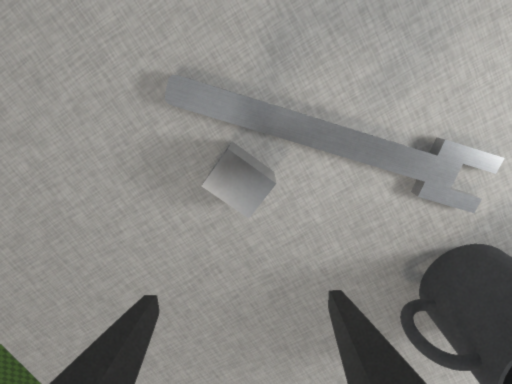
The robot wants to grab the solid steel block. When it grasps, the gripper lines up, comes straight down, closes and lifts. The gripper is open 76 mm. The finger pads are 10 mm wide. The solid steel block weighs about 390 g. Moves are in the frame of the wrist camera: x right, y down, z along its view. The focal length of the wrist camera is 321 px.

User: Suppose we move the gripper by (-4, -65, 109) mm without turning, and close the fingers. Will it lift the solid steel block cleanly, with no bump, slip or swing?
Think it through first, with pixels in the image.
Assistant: Open fingertips: (194, 173) and (291, 170)
Their height above the table: 13 mm
Way in: clear.
The fingers overlap it by 21 mm from their tips.
Width at the pads: 54 mm
Once gripped, the pads press on it head-on.
Weight: about 390 g
Center of mass: (240, 178), 4 mm horizontally from the middle of where it's gripped
The pads can hold that.
Answer: Yes.
